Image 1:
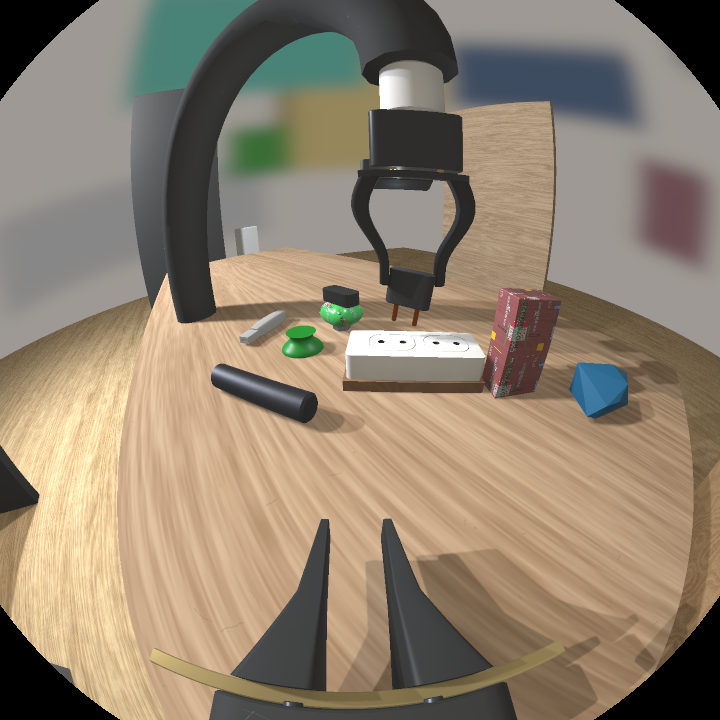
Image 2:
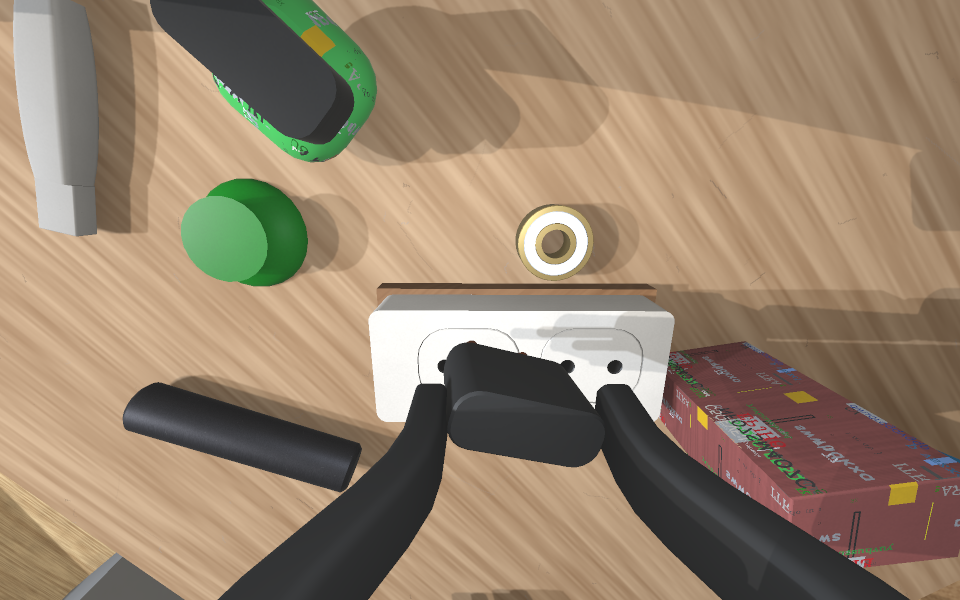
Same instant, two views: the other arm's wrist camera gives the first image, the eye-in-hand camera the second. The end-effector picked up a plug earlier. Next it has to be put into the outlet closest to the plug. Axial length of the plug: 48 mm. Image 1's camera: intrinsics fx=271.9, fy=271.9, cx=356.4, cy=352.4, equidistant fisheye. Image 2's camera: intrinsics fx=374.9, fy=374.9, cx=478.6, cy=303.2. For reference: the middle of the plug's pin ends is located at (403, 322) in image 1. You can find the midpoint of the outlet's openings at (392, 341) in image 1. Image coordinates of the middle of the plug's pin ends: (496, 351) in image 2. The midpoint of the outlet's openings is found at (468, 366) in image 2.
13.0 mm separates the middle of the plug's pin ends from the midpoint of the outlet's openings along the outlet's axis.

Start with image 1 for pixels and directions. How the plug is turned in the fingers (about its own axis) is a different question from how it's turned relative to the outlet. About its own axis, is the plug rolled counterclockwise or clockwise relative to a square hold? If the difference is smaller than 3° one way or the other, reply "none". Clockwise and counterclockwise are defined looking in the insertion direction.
clockwise
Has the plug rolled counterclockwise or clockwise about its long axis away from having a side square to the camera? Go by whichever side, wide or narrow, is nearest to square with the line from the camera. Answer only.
clockwise
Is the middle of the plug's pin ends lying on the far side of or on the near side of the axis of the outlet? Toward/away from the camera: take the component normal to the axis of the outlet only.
far side
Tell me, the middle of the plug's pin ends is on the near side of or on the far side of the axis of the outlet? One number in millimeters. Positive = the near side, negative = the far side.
-13.1
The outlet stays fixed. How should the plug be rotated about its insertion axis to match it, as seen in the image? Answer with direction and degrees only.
counterclockwise 16 degrees
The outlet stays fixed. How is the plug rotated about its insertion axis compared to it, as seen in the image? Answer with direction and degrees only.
clockwise 16 degrees
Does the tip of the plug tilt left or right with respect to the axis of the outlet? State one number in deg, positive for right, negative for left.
-7
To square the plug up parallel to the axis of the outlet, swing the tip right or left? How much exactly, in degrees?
right, 7°
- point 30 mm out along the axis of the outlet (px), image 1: (393, 309)
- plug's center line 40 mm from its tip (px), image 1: (411, 279)
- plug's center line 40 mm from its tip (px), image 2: (522, 414)
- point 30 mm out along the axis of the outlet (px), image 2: (465, 408)
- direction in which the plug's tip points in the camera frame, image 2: [-0.12, -0.28, 0.95]
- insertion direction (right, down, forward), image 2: [0.01, -0.29, 0.96]
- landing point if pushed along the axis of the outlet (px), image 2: (495, 337)
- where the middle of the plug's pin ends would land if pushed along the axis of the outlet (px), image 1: (403, 336)
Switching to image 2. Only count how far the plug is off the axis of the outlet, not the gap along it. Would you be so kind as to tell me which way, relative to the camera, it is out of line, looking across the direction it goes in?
Toward the camera
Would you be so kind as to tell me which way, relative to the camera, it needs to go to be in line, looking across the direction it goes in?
Away from the camera
